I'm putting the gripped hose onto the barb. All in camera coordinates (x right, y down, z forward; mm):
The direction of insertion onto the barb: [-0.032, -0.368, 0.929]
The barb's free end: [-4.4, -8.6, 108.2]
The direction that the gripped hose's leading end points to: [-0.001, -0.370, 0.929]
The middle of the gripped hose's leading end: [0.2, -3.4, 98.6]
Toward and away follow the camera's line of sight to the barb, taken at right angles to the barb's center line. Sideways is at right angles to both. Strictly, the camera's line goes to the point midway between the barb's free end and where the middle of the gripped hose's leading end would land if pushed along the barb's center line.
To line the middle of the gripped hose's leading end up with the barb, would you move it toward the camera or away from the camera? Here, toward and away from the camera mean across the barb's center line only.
toward

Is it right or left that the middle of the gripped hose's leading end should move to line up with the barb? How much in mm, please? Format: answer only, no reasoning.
left, 4.2 mm

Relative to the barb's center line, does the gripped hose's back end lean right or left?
left
